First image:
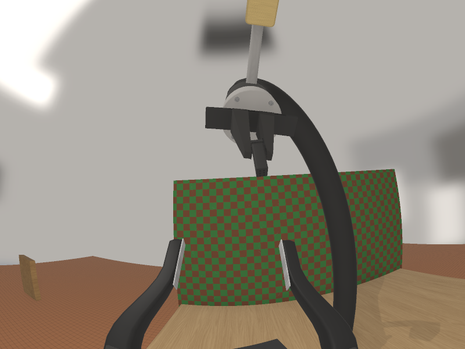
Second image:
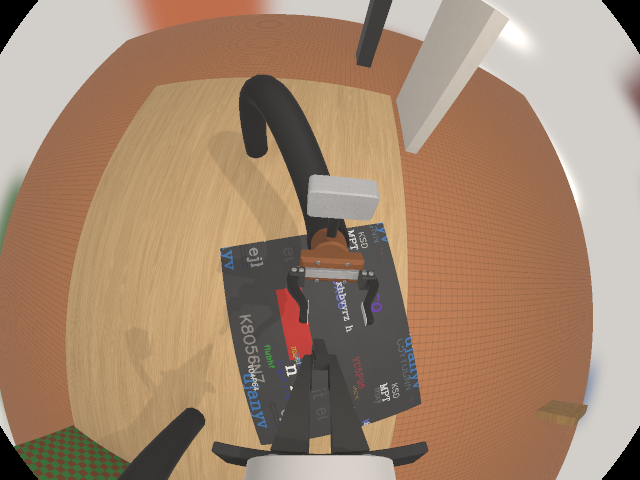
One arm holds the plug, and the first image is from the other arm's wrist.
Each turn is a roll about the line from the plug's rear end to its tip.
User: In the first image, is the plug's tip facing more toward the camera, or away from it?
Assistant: toward
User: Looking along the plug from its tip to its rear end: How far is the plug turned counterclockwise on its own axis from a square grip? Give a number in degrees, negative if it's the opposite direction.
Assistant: 10
